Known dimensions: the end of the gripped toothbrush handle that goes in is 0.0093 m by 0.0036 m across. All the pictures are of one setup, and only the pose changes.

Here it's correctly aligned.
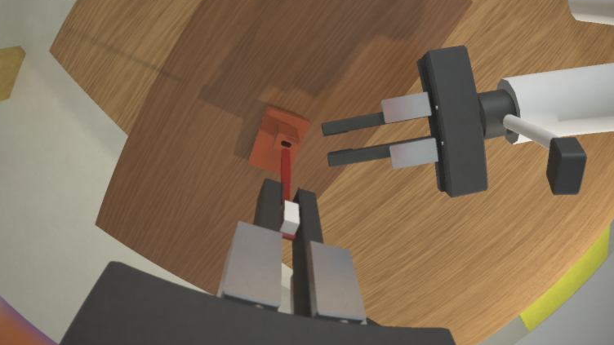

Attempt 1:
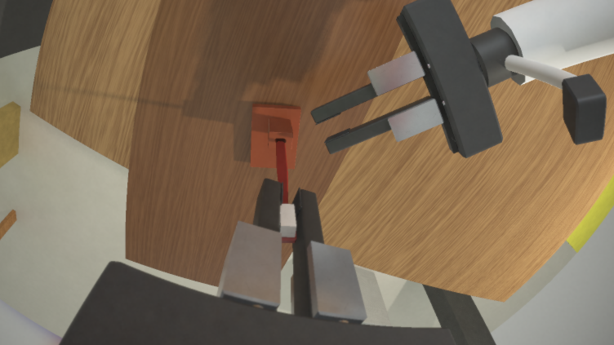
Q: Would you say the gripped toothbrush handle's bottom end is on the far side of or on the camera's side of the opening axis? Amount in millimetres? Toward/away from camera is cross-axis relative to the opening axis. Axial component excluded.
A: 1 mm to the far side
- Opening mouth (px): (280, 140)

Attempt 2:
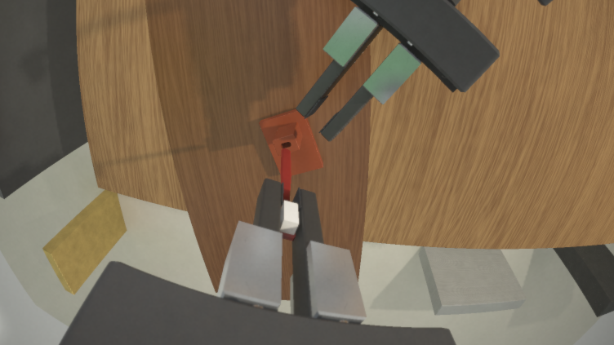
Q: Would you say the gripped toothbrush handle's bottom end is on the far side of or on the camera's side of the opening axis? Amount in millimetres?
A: 1 mm to the far side
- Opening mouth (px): (285, 145)

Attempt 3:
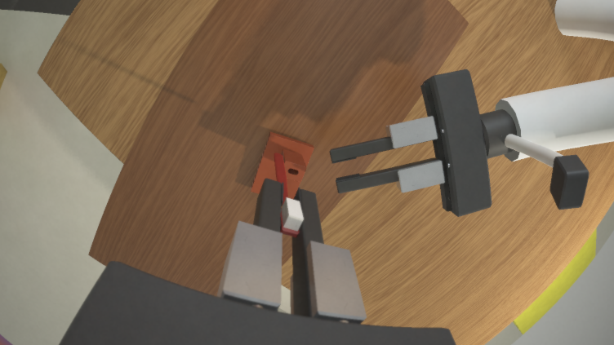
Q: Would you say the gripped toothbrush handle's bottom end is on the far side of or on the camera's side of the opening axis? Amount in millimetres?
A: 22 mm to the camera's side
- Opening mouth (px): (293, 171)
